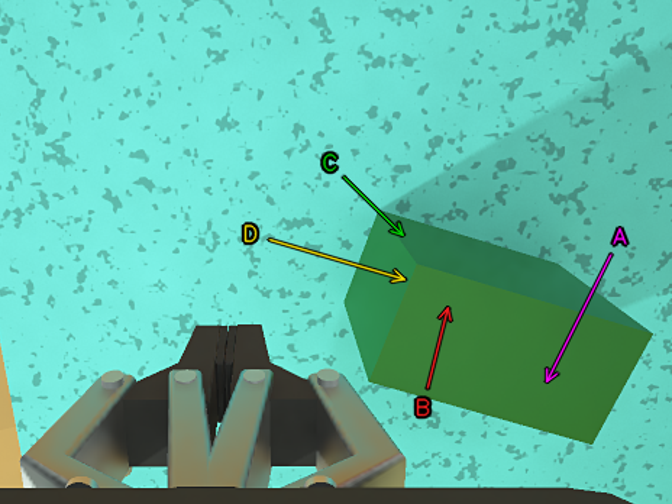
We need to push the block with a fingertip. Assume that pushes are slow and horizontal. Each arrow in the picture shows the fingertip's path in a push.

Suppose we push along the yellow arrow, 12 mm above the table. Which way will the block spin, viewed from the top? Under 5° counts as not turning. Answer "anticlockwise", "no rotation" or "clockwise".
no rotation

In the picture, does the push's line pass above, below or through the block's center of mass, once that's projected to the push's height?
Through it

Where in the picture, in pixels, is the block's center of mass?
(474, 315)

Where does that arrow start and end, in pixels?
From (269, 239) to (404, 279)
